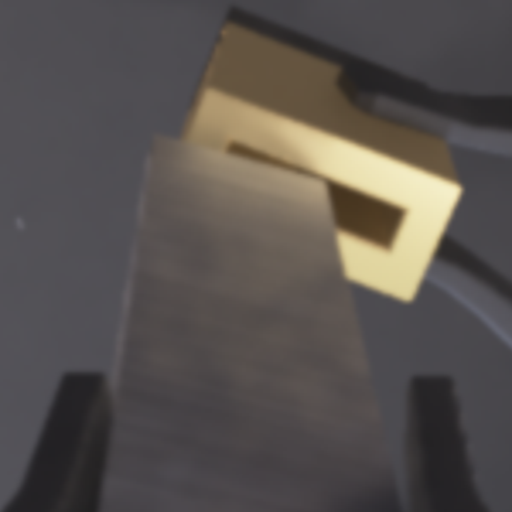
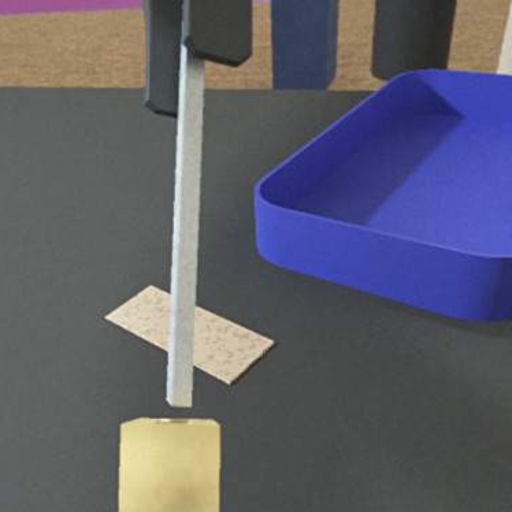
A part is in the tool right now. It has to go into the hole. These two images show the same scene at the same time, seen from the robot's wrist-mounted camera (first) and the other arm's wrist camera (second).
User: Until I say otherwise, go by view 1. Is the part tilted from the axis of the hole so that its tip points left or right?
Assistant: Left
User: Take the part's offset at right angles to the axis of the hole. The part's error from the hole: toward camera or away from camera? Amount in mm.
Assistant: Toward camera, 3.7 mm.
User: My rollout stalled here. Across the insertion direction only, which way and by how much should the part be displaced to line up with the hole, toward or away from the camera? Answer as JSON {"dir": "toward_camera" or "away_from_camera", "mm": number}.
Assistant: {"dir": "away_from_camera", "mm": 3.7}
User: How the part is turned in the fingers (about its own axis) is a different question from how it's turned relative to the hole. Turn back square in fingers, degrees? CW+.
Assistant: -16.6°
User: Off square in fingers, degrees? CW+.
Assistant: +16.6°
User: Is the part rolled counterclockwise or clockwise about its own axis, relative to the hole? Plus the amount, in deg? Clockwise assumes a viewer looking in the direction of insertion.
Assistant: Counterclockwise, 5.1°
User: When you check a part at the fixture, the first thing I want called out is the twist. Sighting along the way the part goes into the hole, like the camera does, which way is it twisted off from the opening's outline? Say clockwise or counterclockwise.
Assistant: counterclockwise
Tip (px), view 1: [235, 171]
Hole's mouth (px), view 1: [310, 195]
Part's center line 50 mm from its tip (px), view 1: [243, 339]
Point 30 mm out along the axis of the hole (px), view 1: [310, 286]
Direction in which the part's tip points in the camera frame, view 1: [-0.06, -0.15, 0.99]
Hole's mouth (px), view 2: [173, 421]
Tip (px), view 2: [177, 403]
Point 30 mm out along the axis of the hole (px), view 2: [176, 276]
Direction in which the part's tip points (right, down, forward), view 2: [-0.04, 1.00, -0.07]
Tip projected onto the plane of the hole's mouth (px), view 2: [177, 419]
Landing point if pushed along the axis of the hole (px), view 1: [237, 162]
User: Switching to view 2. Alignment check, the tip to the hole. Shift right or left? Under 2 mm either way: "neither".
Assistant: neither
